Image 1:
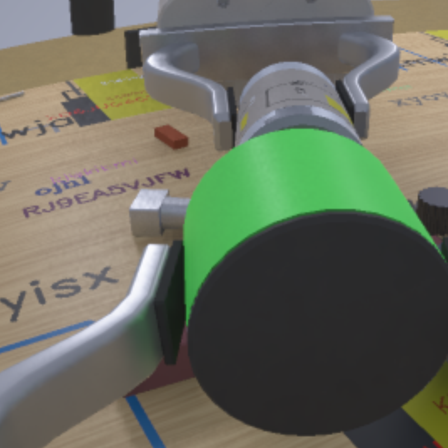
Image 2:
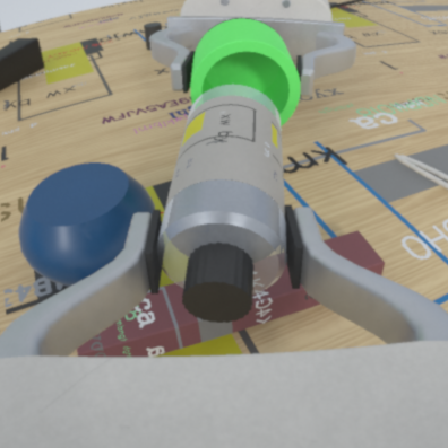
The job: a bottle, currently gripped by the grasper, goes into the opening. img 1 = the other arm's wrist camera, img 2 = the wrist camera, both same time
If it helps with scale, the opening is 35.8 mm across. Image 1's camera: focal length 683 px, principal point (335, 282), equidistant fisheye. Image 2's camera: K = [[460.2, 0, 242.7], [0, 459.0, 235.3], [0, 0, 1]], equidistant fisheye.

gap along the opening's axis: 24.6 mm
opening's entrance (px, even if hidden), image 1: (294, 231)
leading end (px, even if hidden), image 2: (234, 122)
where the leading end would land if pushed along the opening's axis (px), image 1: (321, 233)
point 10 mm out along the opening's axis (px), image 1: (287, 209)
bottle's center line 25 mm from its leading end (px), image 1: (296, 150)
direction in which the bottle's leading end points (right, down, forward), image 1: [0.11, 0.49, -0.86]
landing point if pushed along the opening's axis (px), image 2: (232, 95)
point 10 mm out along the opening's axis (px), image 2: (247, 102)
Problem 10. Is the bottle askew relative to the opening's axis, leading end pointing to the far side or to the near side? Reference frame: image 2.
near side
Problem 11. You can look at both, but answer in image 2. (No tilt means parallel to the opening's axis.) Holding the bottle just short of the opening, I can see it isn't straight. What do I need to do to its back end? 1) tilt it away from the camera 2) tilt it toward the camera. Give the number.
2
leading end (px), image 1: (302, 183)
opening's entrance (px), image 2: (245, 92)
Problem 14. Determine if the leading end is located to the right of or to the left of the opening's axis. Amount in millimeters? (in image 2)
5.7 mm left
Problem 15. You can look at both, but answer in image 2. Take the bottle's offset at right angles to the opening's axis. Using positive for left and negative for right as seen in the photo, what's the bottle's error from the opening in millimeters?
+5.7 mm
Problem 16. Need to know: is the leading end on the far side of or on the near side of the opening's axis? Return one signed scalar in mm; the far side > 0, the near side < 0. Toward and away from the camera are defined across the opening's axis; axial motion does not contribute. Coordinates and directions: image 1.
+2.7
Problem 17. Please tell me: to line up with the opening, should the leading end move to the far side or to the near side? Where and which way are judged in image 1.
near side
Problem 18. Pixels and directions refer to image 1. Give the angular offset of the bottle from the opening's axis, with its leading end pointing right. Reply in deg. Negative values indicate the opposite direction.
-4
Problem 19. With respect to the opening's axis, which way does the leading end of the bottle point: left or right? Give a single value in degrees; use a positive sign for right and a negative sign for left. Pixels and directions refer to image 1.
-4
